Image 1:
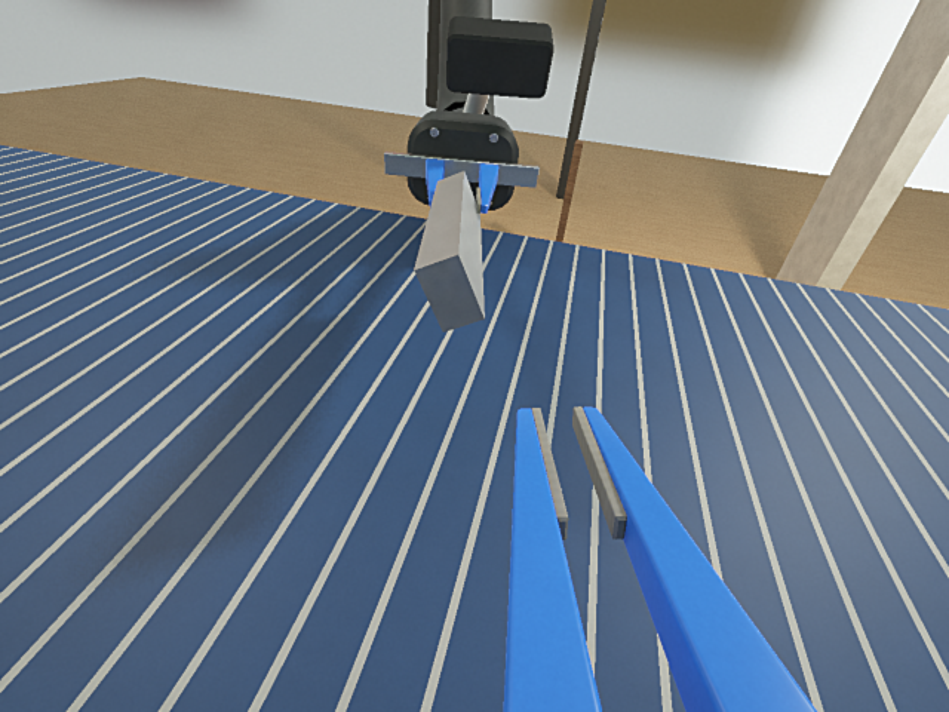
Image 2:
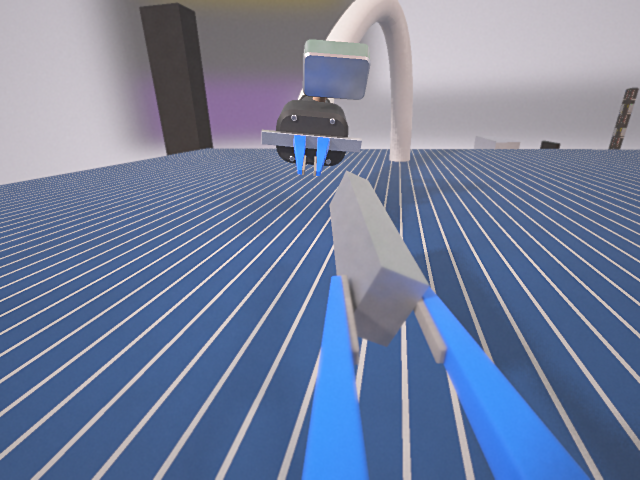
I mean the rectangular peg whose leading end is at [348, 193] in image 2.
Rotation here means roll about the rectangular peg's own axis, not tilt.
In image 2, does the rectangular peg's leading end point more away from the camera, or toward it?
Away
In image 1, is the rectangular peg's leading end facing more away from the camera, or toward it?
Toward
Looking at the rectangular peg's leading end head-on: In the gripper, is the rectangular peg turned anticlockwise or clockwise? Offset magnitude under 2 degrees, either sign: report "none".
Anticlockwise
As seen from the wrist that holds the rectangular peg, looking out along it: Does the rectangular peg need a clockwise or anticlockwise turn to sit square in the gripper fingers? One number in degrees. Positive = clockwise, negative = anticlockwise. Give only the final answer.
-25
